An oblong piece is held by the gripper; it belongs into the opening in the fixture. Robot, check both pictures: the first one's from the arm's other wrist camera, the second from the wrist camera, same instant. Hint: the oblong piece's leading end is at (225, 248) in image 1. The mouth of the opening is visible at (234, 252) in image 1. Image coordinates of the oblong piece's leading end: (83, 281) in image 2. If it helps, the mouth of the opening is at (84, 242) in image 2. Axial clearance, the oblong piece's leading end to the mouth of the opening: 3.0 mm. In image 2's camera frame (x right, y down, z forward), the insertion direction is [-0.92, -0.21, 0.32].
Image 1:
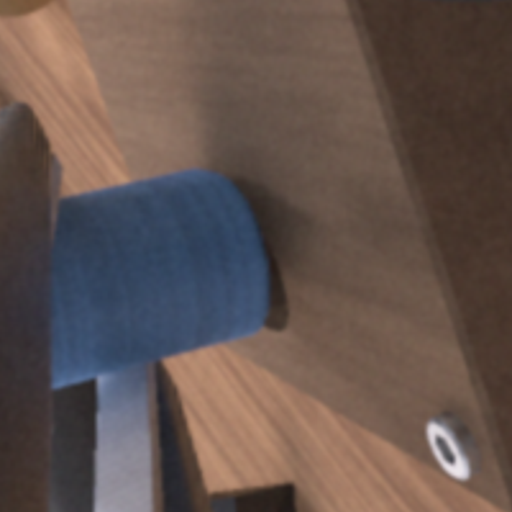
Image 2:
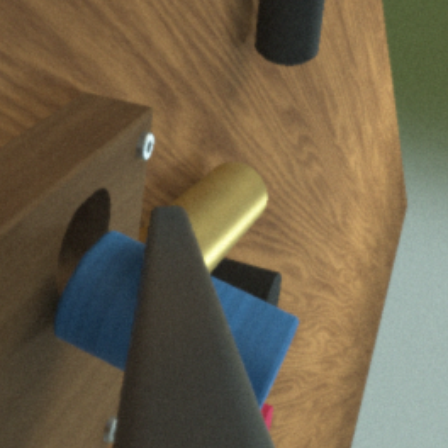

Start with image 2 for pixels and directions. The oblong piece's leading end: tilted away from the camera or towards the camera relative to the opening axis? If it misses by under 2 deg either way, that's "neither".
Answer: towards

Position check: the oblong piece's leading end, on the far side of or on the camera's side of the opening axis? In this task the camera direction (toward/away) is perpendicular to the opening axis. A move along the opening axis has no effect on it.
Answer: camera's side

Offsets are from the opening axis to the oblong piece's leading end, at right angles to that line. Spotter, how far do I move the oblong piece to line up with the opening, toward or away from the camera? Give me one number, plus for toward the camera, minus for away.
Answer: -4.4 mm

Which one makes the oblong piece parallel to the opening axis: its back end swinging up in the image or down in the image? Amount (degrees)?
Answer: 10 deg up

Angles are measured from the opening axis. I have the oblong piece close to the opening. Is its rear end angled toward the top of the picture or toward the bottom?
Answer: Bottom
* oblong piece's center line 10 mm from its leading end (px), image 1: (130, 271)
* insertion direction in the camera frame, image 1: [0.88, -0.35, 0.31]
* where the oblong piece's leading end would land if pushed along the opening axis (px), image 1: (252, 235)
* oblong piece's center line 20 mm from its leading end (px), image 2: (199, 338)
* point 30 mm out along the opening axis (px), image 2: (264, 291)
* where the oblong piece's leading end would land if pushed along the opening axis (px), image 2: (66, 276)

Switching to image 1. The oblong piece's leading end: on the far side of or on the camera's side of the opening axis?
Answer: camera's side

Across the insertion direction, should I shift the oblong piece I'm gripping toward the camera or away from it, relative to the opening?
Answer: I should shift it away from the camera.

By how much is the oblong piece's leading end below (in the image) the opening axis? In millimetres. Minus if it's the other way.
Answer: -0.7
